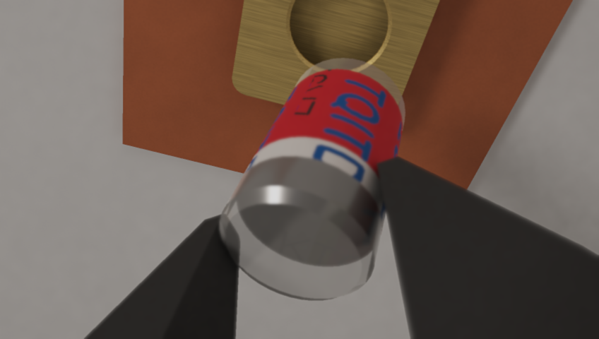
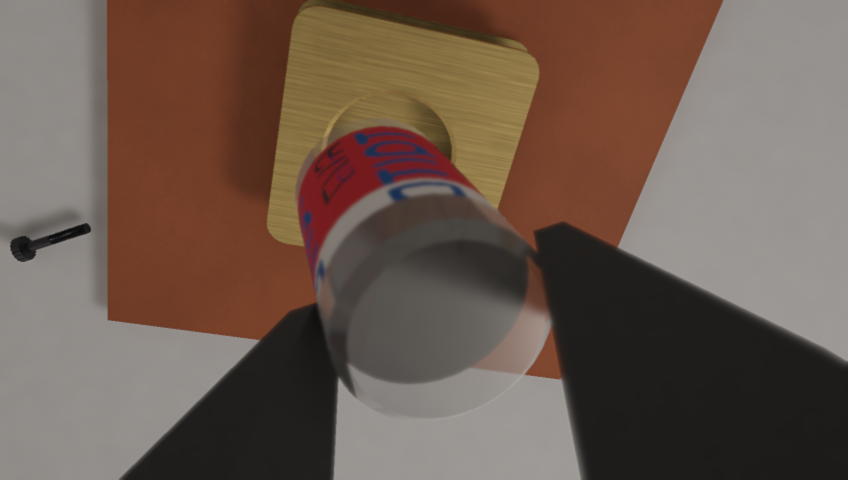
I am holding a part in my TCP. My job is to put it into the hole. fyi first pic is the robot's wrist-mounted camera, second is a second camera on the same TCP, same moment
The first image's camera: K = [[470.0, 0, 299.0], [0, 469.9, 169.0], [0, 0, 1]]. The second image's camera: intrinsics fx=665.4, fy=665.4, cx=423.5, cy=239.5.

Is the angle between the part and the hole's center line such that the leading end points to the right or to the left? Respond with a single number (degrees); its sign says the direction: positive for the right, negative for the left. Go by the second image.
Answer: -11
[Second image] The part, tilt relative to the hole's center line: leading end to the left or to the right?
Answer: left
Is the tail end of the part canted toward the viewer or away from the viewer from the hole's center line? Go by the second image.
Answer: toward
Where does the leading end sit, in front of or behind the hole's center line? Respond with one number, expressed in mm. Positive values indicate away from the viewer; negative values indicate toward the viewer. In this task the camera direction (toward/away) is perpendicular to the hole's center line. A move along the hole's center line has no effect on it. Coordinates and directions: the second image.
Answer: -9
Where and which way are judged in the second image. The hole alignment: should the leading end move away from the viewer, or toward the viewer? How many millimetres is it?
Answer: away, 9 mm
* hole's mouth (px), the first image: (338, 26)
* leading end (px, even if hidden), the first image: (348, 107)
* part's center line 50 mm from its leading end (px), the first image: (296, 242)
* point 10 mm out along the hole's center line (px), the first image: (337, 36)
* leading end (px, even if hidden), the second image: (372, 191)
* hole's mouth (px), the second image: (389, 156)
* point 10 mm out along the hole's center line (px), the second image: (390, 172)
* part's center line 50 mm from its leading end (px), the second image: (442, 320)
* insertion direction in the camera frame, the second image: [-0.07, -0.50, 0.86]
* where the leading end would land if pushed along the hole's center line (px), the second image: (371, 122)
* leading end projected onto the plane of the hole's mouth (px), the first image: (349, 53)
